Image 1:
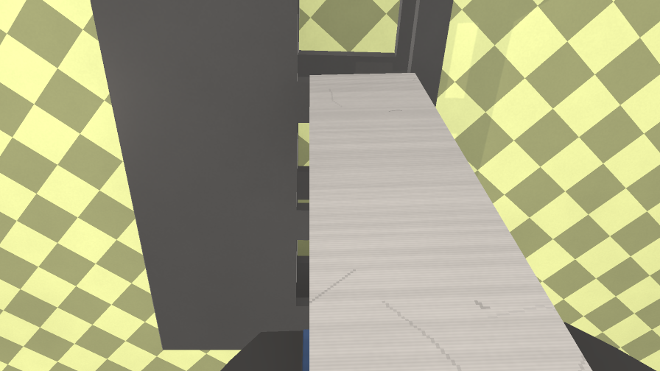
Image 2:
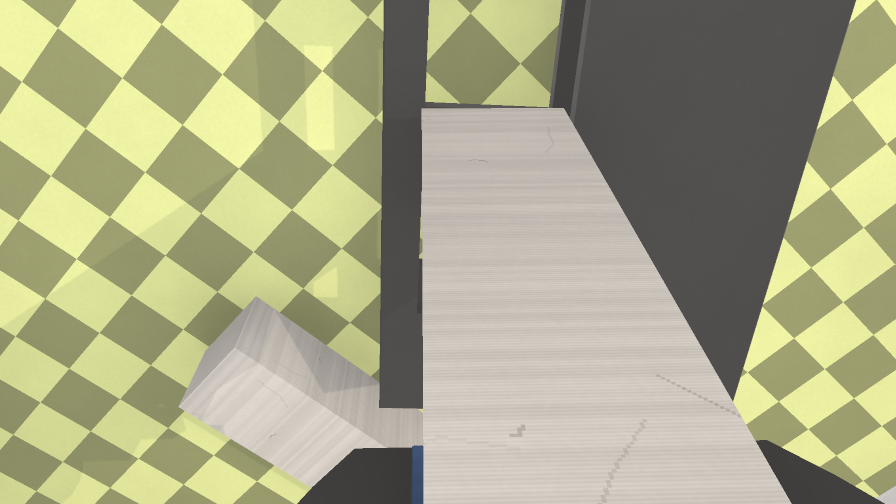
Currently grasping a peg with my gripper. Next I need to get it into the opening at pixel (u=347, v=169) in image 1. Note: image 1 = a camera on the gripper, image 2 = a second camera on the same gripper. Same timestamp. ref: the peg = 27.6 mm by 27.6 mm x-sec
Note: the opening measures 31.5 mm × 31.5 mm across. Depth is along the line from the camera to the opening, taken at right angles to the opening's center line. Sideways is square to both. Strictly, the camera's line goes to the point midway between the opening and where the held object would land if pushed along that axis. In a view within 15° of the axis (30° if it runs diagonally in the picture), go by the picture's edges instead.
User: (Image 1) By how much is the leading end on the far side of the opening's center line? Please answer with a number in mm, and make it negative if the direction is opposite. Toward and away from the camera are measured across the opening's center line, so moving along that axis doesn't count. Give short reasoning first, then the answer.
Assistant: Image 1: leading end at x=361, y=122, opening at x=347, y=169
Image 2: leading end at x=490, y=174, opening at x=504, y=64
Let g be the gap along the axis, d the offset away from image 1's camera, and s the offset to the right in image 1
s ≈ 6.1 mm
In image 1 it looks -12.3 mm out along the axis: 0.52 g + 0.86 d - 0.03 s = -12.3
In image 2 it looks 17.6 mm out along the axis: 0.23 g - 0.91 d - 0.35 s = 17.6
Solving: g = 8.9 mm, d = -19.4 mm
So: -19.4
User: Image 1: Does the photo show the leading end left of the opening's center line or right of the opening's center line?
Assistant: right
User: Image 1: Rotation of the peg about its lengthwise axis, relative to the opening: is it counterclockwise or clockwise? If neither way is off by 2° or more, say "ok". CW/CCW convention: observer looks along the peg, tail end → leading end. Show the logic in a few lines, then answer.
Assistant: Across its leading end, its midline runs from x=311, y=124 to x=411, y=121
Matched to the opening, that would run from x=311, y=121 to x=410, y=124
So it's rolled about 3° counterclockwise
So: counterclockwise
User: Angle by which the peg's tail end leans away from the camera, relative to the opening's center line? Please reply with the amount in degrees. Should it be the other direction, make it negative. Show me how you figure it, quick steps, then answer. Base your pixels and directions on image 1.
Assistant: If it were straight, the peg would be seen about 26° from end-on
It's seen about 23° from end-on
Its tail end leans 26 - 23 = 3° towards the camera, so its leading end points away from the camera
So: -3
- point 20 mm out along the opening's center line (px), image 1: x=352, y=206
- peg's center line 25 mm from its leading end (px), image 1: x=370, y=164
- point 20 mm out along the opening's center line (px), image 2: x=517, y=88
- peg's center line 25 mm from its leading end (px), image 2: x=503, y=231
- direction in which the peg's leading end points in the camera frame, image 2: [-0.03, -0.50, 0.87]
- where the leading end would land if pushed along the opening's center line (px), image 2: x=486, y=159
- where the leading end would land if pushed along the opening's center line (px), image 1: x=358, y=109
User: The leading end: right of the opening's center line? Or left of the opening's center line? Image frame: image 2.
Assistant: left
